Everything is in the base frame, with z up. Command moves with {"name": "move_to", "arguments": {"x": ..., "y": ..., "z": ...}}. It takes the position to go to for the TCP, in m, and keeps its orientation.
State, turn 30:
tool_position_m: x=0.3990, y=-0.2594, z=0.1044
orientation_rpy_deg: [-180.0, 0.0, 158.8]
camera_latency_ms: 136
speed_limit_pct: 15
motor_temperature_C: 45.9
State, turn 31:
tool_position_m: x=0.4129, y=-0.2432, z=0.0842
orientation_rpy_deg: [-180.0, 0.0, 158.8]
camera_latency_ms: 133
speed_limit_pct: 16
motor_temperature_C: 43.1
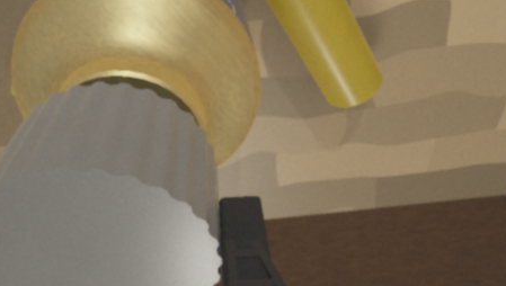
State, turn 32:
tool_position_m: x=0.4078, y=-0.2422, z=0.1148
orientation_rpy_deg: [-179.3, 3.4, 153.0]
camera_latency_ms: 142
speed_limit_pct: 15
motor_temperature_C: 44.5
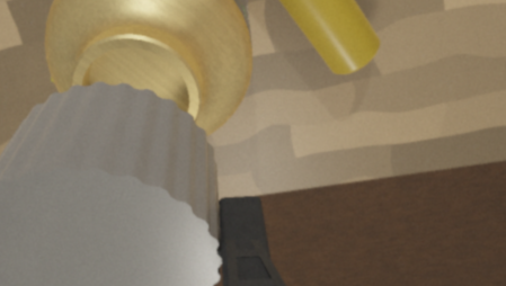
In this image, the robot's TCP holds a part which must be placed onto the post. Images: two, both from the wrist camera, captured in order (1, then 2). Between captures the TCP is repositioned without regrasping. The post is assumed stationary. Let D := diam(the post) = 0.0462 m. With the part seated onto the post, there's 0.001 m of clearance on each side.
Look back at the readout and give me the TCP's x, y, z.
x=0.4078, y=-0.2422, z=0.1148
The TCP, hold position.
{"name": "move_to", "arguments": {"x": 0.4078, "y": -0.2422, "z": 0.1148}}
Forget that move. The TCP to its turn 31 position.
{"name": "move_to", "arguments": {"x": 0.4129, "y": -0.2432, "z": 0.0842}}
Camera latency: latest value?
142 ms
